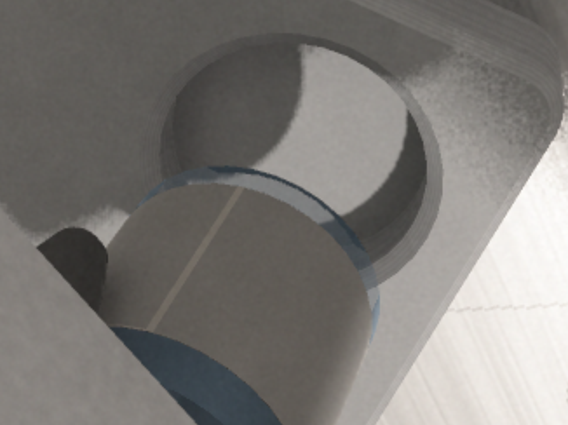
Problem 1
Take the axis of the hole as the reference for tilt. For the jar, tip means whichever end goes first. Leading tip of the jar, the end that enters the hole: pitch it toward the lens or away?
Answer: Away
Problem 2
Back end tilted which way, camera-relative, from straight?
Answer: Away from the camera.
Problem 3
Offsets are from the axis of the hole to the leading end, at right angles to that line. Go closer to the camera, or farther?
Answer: Closer.
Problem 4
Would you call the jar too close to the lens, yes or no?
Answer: No
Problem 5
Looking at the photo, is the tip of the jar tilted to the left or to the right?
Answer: To the right.
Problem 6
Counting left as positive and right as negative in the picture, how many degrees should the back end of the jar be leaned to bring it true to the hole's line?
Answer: -8°
